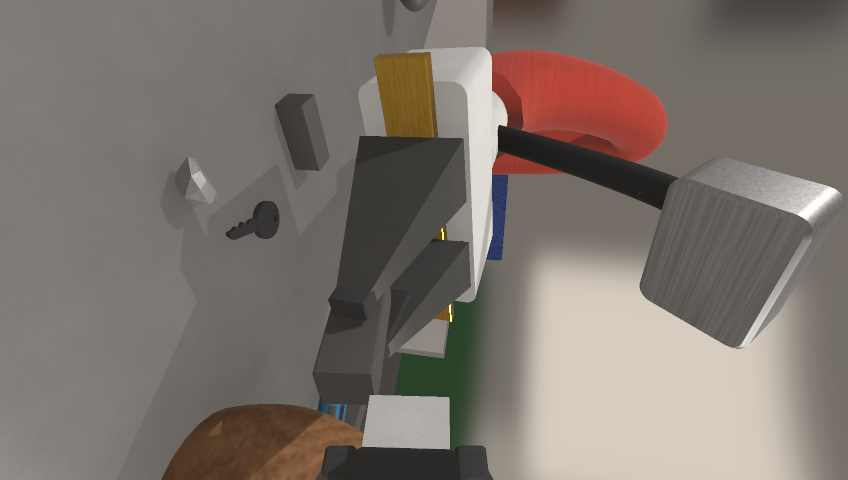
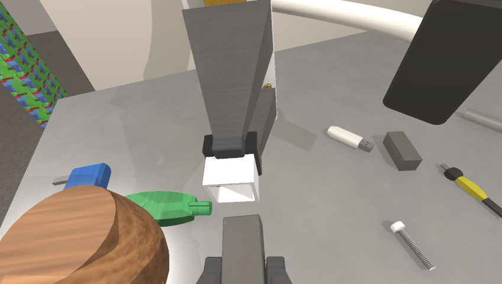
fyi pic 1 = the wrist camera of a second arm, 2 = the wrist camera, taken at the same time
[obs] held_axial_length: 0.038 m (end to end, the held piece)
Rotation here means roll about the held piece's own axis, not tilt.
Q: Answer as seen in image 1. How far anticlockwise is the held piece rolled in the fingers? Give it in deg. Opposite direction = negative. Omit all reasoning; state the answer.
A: -6.4

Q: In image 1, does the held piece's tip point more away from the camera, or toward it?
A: toward
